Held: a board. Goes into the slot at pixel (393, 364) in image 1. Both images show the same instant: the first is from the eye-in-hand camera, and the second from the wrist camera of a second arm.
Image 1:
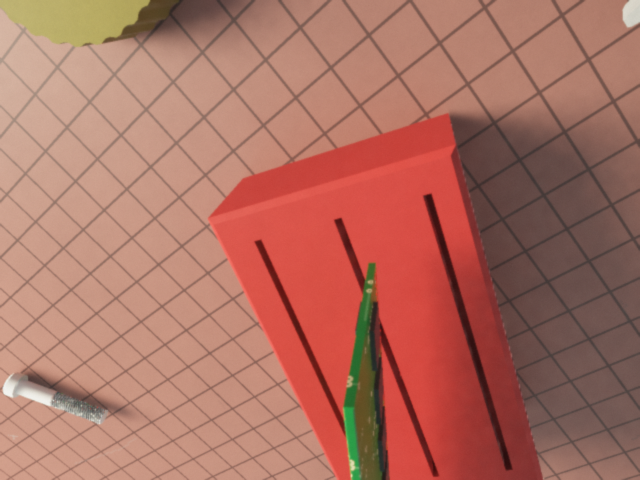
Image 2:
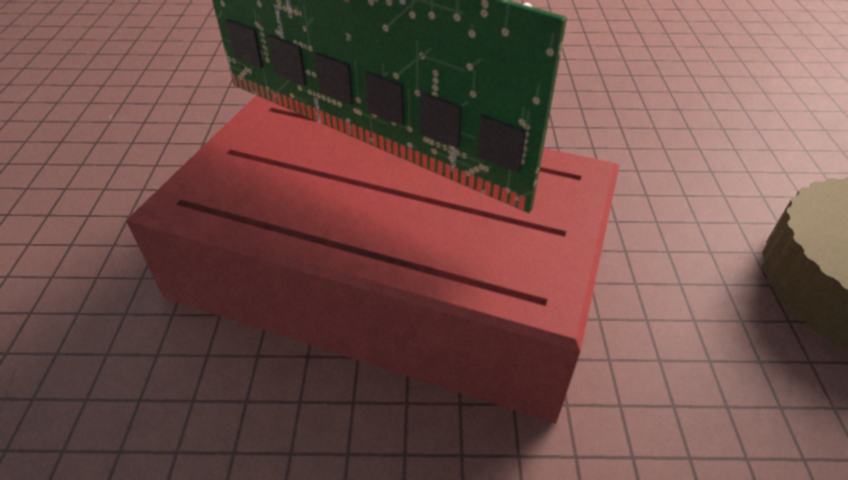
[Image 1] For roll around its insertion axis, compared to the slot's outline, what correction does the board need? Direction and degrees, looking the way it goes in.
Counterclockwise 14°

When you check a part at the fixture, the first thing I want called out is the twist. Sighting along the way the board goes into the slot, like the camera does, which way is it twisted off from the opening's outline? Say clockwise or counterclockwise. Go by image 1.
clockwise

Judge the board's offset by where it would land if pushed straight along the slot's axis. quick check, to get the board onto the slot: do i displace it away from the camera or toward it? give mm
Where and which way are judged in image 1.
toward the camera, 7.3 mm

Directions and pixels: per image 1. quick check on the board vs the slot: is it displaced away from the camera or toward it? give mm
away from the camera, 7.3 mm

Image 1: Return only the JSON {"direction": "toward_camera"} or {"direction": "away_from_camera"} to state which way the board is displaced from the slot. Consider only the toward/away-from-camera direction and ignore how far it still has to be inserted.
{"direction": "away_from_camera"}

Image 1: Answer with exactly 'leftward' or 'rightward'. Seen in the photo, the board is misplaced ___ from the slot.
leftward

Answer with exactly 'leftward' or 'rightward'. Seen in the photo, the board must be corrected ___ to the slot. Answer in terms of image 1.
rightward
